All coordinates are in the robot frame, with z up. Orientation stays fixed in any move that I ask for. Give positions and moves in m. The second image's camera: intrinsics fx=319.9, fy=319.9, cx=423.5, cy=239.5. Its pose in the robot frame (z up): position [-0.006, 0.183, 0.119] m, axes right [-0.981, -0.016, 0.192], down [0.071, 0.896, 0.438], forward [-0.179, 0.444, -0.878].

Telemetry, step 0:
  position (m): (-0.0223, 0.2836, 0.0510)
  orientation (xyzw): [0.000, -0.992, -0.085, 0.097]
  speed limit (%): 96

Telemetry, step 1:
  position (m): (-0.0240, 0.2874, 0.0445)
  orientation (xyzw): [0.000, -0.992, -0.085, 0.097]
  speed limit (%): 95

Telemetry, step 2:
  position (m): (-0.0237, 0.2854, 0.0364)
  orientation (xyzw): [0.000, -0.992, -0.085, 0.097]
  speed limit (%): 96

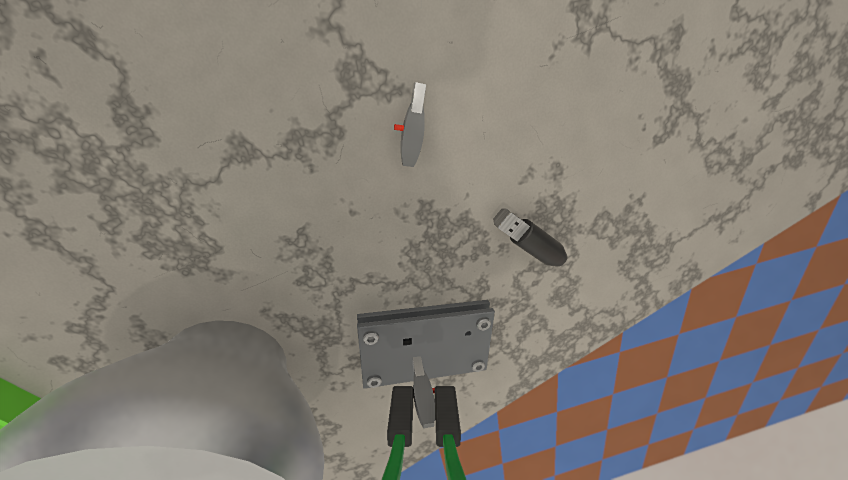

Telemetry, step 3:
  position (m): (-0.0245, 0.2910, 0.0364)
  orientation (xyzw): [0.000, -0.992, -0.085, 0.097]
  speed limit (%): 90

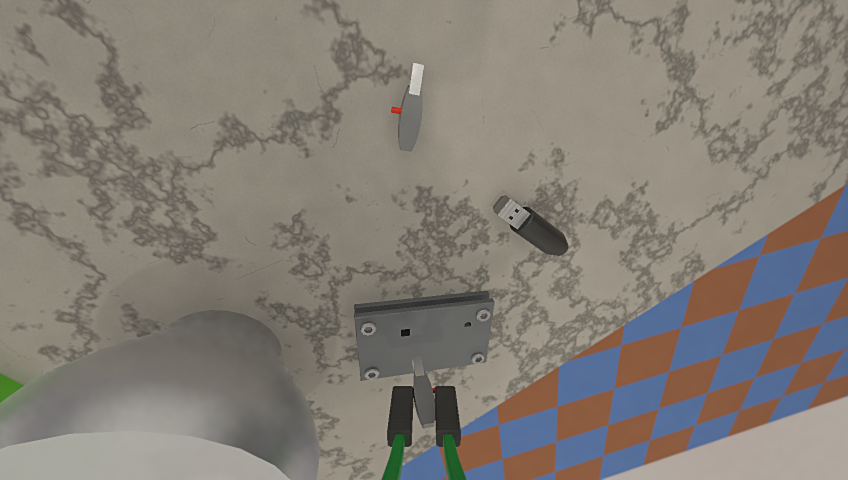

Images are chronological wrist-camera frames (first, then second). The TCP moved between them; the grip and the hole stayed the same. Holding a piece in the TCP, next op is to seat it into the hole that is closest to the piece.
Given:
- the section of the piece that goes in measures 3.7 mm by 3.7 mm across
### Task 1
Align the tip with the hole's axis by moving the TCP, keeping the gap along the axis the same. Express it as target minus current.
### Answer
(0.0030, -0.0047, 0.0000)
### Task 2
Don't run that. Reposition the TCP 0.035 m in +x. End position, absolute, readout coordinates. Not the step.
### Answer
(0.0105, 0.2910, 0.0364)
